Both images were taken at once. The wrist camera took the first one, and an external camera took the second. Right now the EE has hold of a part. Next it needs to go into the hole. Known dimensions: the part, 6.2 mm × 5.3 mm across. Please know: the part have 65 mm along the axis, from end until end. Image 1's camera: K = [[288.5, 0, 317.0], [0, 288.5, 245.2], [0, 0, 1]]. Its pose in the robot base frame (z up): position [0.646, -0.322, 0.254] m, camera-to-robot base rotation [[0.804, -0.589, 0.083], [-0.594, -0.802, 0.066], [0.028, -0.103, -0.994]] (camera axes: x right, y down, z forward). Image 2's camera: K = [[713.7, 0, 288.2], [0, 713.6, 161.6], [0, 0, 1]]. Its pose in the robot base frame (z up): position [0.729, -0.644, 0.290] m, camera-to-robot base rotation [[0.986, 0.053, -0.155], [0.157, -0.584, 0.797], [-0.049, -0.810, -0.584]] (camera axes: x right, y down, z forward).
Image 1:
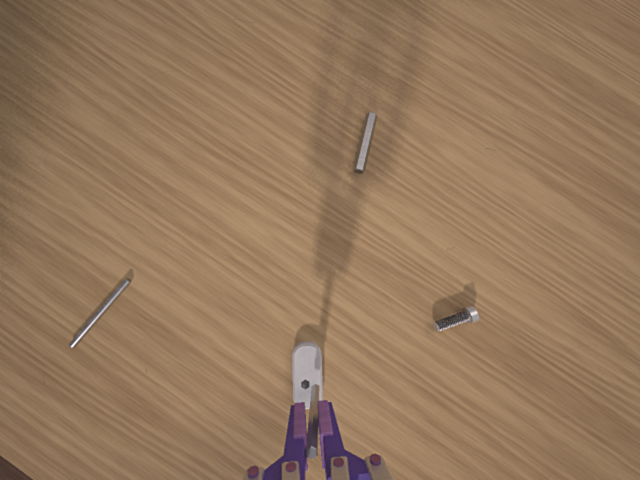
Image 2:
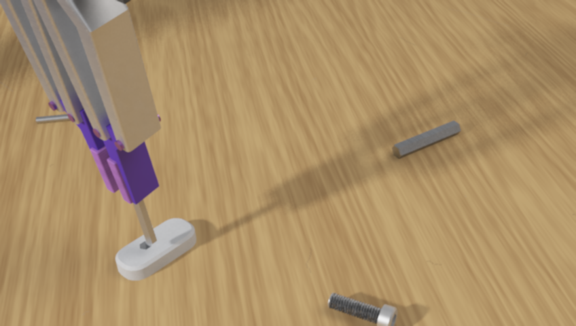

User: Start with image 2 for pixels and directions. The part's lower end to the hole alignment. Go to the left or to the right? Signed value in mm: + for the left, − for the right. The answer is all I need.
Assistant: 4
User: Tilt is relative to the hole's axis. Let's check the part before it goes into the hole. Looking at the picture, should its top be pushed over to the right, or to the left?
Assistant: Right
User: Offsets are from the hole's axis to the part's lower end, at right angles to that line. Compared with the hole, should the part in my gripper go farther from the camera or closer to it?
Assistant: It should go farther from the camera.
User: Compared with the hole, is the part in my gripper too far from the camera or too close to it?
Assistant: It's too close to the camera.
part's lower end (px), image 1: (315, 387)
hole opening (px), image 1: (305, 384)
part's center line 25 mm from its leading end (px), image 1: (314, 407)
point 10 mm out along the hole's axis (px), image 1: (305, 390)
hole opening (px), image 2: (145, 245)
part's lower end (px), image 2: (151, 240)
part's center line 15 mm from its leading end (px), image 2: (144, 219)
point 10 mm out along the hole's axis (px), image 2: (142, 230)
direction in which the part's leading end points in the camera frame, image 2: [0.14, 0.79, 0.59]
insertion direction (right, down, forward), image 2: [0.05, 0.81, 0.58]
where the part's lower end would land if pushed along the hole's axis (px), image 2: (154, 251)
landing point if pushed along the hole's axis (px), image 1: (315, 384)
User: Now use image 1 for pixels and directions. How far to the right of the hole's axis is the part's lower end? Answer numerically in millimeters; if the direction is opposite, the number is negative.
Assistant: 7
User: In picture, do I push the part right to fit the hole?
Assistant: No
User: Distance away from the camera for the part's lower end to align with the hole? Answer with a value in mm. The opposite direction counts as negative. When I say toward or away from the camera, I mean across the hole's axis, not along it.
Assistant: 0
